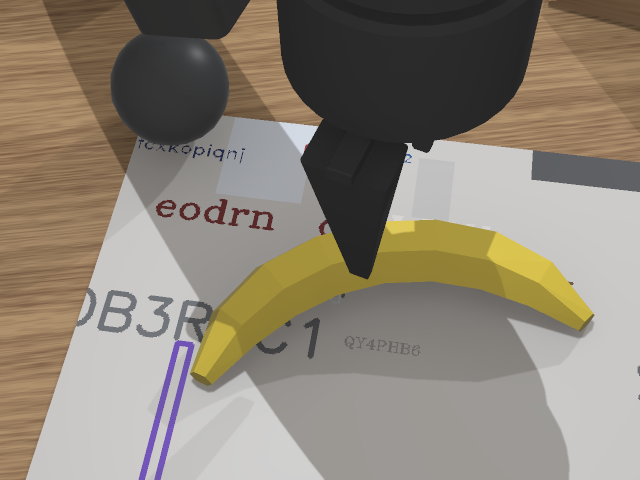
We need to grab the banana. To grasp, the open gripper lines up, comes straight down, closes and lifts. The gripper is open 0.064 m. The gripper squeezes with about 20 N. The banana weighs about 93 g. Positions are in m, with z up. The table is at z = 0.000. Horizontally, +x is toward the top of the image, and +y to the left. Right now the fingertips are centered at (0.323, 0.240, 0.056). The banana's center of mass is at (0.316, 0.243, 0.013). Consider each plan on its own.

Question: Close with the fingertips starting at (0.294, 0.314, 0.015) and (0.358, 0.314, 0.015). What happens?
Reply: A finger hits the banana on the way in.

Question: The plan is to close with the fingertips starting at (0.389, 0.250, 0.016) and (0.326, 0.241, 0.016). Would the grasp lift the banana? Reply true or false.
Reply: false

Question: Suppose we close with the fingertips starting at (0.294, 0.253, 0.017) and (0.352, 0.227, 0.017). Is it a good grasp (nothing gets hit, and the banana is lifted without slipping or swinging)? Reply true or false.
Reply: false

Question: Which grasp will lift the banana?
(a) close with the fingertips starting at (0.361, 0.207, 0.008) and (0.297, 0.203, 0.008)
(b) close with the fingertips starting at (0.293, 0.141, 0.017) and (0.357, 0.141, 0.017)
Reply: (a)

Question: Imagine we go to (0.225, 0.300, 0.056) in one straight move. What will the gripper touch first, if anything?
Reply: Nothing

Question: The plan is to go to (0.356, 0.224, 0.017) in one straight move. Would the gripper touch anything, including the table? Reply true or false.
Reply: true

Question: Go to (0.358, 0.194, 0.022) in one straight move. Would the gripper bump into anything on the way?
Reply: Yes
